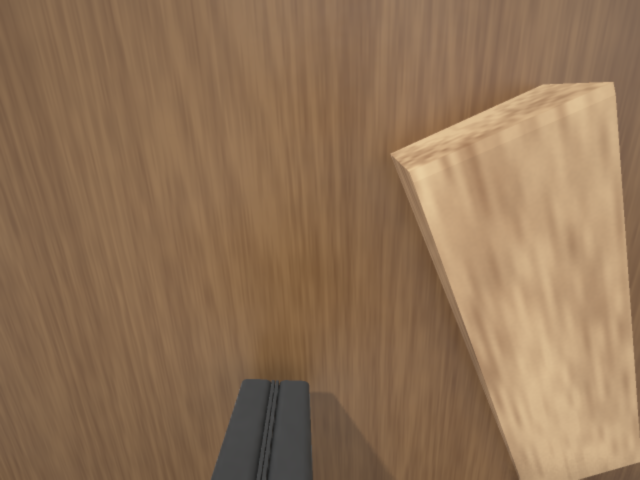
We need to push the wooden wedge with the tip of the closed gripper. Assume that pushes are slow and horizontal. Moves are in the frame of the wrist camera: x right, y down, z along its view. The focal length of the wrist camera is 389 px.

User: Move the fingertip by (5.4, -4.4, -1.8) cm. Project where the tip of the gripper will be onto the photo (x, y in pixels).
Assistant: (521, 224)

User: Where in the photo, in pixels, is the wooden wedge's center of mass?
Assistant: (530, 295)

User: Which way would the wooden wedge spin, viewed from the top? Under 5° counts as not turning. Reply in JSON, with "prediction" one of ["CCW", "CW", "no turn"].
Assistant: {"prediction": "CW"}
